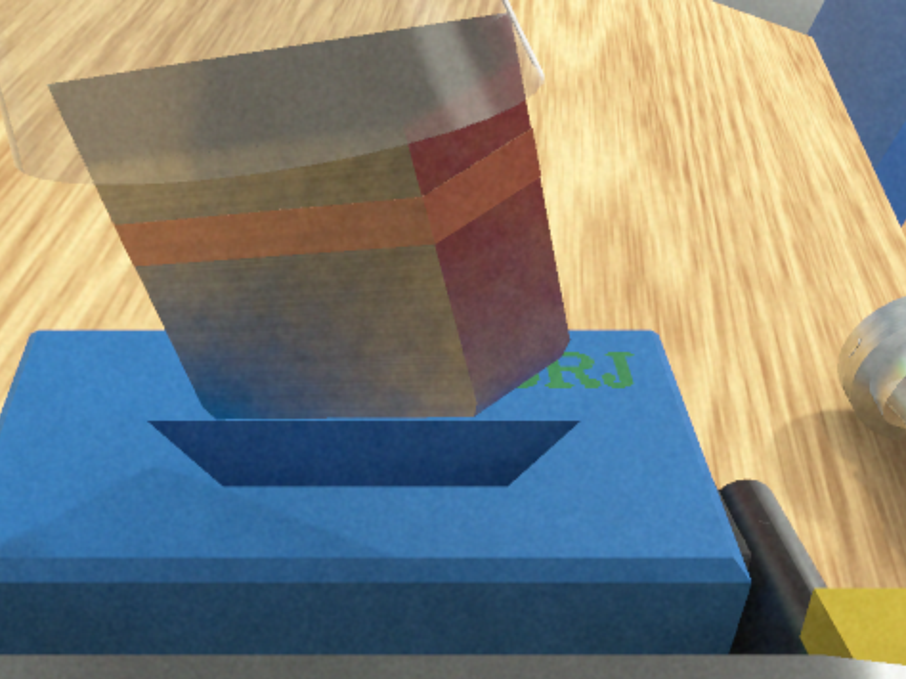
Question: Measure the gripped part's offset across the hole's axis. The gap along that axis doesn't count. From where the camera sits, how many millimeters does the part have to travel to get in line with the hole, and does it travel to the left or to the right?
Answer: 1 mm, to the right

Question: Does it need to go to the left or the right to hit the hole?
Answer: right

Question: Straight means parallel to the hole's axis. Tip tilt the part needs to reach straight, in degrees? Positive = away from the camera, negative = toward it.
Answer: -4°

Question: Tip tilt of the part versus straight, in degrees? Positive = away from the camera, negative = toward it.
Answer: +4°

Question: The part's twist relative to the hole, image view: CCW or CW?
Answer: CW

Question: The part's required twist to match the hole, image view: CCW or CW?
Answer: CCW

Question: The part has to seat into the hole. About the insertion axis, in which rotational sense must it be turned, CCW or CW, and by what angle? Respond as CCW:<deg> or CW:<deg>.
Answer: CCW:19

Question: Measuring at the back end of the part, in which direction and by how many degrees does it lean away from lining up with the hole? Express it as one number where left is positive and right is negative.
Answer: +16°

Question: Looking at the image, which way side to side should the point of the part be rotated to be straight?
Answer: Left

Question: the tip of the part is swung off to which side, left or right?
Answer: right

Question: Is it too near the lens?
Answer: Yes

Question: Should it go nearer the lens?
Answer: No
